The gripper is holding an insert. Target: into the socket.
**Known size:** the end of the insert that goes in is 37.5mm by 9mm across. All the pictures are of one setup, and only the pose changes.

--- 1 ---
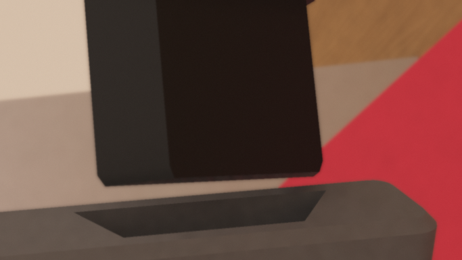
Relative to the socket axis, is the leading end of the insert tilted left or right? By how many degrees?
right, 5°
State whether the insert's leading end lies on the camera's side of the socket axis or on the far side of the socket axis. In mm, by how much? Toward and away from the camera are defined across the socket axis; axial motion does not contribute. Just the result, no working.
far side, 1.0 mm
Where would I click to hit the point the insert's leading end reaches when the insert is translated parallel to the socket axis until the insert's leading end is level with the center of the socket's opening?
[234, 211]
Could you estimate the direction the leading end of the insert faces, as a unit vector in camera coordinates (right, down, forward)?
[0.08, 0.99, -0.08]
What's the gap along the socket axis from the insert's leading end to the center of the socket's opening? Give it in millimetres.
5.2 mm

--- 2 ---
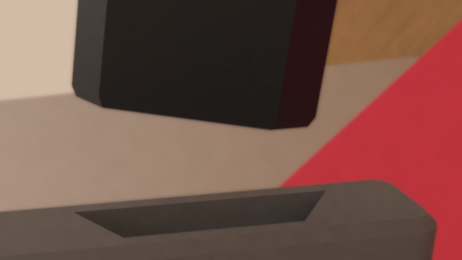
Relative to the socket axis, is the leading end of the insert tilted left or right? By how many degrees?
left, 9°
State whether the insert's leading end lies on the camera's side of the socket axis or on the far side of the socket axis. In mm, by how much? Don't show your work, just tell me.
far side, 6.4 mm
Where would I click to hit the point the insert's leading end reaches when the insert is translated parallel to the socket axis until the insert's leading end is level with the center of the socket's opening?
[189, 196]
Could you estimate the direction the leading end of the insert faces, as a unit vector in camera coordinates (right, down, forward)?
[-0.12, 0.96, 0.25]
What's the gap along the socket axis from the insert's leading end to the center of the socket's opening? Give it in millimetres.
13.0 mm

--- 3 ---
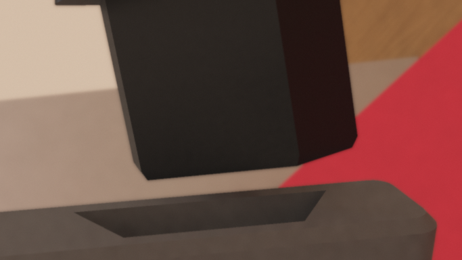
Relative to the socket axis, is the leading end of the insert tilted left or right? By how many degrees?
right, 10°
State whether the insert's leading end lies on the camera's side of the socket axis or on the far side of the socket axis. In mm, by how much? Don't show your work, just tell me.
far side, 7.7 mm
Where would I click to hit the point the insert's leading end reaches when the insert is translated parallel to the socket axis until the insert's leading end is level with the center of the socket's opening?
[227, 193]
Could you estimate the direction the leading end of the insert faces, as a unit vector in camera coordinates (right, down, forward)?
[0.20, 0.96, 0.20]
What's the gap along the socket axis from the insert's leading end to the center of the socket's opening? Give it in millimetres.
4.3 mm

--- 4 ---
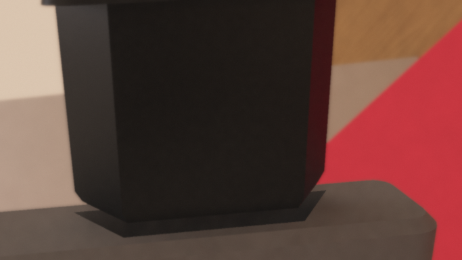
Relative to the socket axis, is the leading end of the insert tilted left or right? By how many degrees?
0°
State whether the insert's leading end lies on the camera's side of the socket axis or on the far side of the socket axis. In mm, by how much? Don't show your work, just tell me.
camera's side, 0.2 mm
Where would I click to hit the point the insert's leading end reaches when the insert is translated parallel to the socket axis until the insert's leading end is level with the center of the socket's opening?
[208, 214]
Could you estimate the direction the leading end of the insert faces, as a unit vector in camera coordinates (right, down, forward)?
[0.04, 0.93, 0.37]
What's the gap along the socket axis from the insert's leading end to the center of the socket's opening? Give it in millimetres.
1.9 mm

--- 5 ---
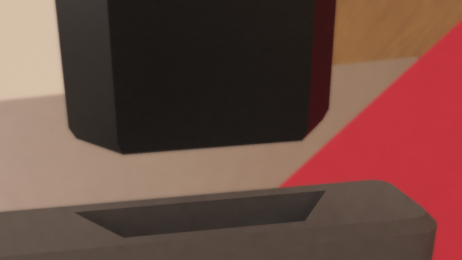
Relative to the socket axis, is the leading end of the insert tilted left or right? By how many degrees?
0°
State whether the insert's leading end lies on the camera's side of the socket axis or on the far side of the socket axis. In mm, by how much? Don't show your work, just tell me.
0.0 mm
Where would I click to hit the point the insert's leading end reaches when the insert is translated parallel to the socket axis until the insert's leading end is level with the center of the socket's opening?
[208, 214]
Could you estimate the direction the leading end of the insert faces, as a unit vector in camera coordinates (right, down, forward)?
[0.04, 0.93, 0.37]
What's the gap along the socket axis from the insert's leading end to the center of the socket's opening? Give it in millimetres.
11.4 mm

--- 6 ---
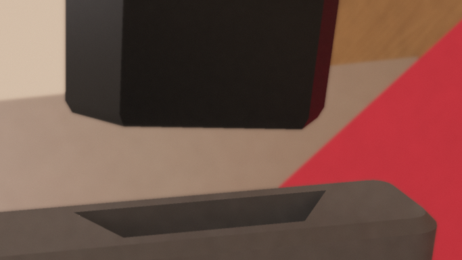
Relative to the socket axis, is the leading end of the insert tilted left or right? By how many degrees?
left, 5°
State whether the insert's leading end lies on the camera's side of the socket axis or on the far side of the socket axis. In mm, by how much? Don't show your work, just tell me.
0.0 mm
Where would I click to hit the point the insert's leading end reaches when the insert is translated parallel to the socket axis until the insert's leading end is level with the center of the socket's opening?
[208, 214]
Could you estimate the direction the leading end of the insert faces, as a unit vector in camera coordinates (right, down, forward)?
[-0.05, 0.95, 0.30]
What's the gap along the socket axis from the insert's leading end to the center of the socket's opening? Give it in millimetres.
13.8 mm

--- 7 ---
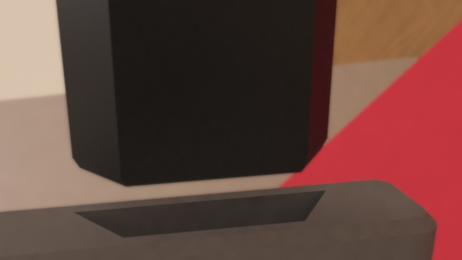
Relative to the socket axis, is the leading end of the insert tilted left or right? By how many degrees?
0°
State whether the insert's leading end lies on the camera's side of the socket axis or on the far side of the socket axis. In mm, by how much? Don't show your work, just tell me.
0.0 mm
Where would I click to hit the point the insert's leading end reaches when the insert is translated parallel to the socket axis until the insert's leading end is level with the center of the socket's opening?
[209, 214]
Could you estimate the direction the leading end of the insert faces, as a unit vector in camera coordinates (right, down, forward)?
[0.04, 0.93, 0.37]
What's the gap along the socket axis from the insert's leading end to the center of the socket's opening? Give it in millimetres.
7.0 mm

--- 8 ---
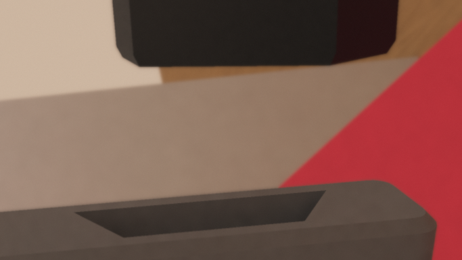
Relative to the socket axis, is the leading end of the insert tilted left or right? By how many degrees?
right, 1°
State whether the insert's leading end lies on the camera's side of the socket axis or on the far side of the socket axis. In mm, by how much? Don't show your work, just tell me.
camera's side, 0.6 mm
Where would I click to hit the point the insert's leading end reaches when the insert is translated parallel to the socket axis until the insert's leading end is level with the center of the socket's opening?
[236, 216]
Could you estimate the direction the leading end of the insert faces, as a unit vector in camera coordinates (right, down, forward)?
[0.06, 0.94, 0.34]
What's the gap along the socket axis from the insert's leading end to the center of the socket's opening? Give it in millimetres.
21.8 mm
